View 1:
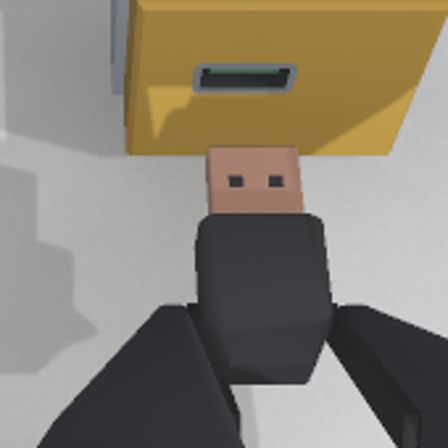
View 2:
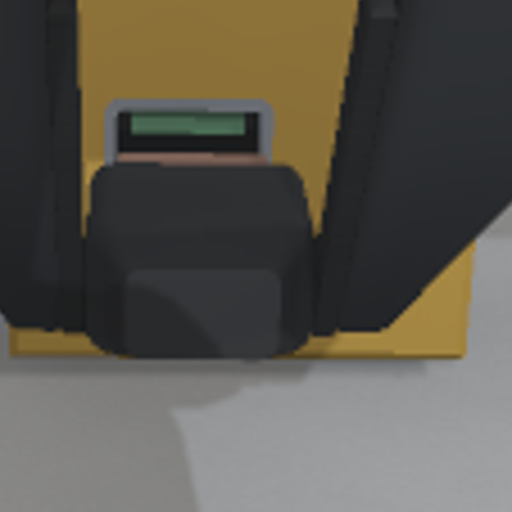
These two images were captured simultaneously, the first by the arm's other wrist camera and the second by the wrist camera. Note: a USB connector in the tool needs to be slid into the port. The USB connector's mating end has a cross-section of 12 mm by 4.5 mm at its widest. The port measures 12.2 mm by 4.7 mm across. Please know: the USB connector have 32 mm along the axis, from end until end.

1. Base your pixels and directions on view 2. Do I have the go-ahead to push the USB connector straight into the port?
Yes. It's lined up and straight, so guide it straight in.
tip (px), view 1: (250, 154)
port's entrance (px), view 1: (244, 78)
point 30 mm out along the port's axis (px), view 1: (260, 266)
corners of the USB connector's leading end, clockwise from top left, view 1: (208, 145), (297, 145), (292, 164), (204, 163)
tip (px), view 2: (191, 180)
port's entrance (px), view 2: (188, 138)
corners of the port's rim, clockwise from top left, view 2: (116, 110), (261, 111), (259, 166), (116, 165)
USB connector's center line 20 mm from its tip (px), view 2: (197, 258)
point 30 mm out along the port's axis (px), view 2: (197, 246)
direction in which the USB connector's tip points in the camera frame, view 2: [0.01, -0.49, 0.87]
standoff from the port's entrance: 13 mm
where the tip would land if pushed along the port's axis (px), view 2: (188, 138)
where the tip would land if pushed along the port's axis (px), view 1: (244, 78)
